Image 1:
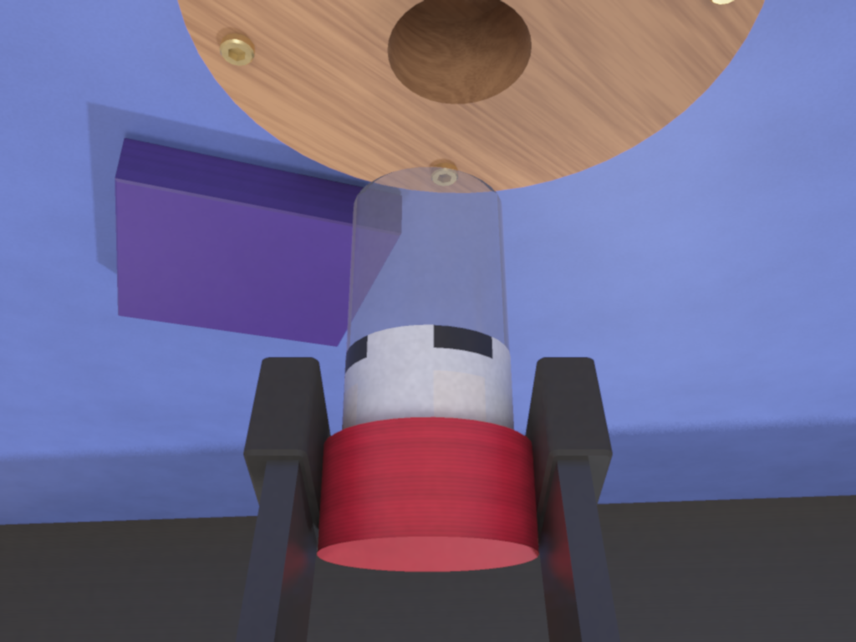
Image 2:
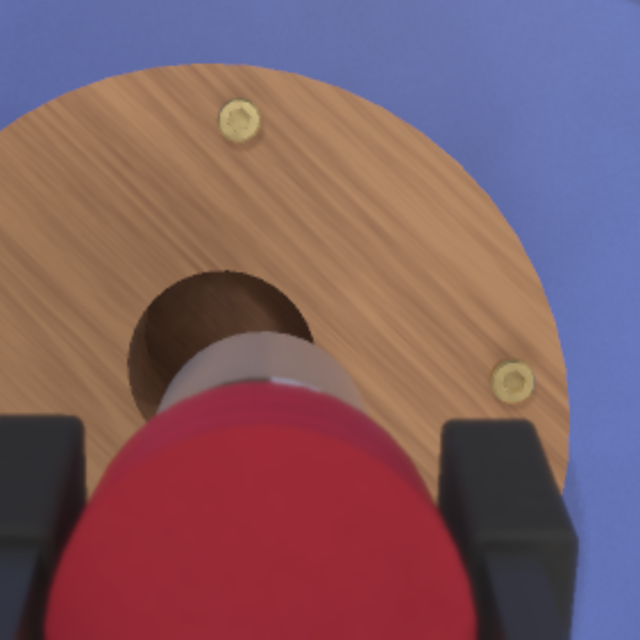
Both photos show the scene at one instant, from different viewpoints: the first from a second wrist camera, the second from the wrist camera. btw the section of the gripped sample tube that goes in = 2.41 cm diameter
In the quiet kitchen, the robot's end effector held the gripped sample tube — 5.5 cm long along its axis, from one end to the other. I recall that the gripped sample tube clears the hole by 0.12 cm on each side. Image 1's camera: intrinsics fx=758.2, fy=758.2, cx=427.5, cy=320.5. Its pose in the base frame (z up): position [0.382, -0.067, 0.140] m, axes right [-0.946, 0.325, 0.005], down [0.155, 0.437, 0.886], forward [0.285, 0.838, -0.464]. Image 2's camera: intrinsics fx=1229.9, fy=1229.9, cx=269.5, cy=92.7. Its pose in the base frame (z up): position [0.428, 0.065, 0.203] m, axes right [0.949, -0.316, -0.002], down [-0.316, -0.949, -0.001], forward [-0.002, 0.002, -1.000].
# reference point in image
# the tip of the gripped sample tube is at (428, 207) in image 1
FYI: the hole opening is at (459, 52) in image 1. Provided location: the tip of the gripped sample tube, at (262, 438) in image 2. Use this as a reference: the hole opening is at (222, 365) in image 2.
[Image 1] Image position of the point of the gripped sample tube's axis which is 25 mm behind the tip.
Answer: (428, 348)
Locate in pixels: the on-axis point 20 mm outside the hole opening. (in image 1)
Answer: (462, 136)
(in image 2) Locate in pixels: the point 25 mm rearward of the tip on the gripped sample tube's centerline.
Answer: (262, 506)
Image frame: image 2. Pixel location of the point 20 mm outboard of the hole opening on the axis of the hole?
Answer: (215, 400)
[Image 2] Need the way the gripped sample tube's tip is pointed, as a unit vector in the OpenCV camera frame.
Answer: [0.00, 0.03, 1.00]
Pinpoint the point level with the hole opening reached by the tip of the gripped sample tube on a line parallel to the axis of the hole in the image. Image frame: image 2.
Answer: (264, 368)
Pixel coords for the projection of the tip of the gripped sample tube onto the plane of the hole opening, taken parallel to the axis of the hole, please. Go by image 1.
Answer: (426, 51)
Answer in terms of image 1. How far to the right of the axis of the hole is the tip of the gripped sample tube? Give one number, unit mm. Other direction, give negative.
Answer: -6.0
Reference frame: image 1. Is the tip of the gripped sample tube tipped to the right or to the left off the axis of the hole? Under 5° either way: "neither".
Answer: neither
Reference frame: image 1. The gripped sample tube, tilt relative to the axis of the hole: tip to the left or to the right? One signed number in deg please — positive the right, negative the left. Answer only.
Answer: 0
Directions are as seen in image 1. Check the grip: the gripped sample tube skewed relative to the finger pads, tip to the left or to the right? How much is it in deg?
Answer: 0°
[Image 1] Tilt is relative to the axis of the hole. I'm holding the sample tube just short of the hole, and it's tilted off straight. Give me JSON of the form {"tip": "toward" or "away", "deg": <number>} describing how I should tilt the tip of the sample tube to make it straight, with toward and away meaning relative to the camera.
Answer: {"tip": "away", "deg": 2}
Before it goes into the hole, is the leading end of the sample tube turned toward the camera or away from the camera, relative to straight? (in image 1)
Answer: toward
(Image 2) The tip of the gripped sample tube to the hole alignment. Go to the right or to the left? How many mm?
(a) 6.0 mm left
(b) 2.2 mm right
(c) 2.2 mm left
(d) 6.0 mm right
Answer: a
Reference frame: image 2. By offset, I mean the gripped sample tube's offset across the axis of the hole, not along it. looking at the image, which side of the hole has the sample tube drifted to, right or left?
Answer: right
